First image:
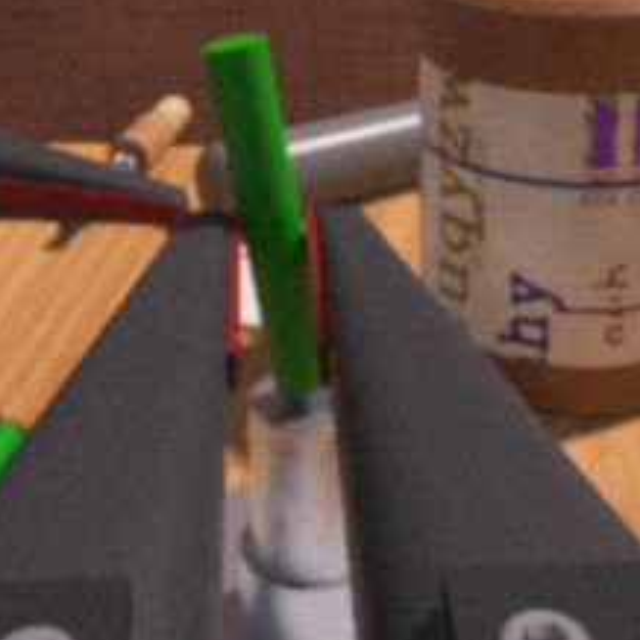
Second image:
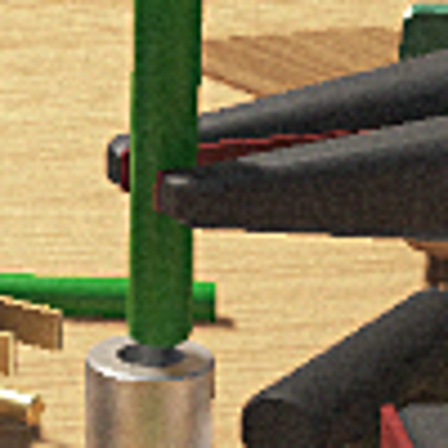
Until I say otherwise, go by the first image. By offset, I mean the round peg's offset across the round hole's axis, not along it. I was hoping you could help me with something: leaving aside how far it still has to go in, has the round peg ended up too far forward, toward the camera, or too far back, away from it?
forward
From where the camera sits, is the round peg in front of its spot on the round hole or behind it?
in front
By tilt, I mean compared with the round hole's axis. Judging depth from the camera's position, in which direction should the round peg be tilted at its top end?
Toward the camera's position
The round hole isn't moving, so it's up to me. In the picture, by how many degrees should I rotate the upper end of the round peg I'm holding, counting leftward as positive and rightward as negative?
-9°
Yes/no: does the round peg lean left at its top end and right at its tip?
yes
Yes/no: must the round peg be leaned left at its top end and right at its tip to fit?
no
